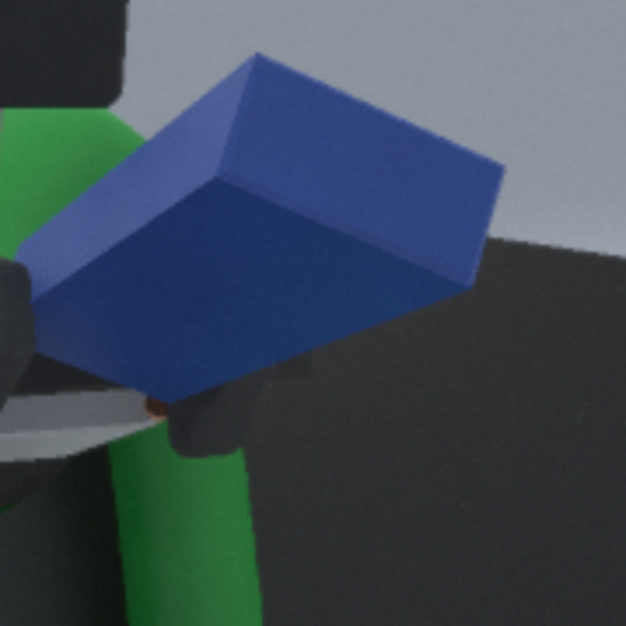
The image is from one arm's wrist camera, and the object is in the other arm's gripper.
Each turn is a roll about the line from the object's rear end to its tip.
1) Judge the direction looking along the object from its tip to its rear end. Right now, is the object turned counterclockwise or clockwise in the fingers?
clockwise
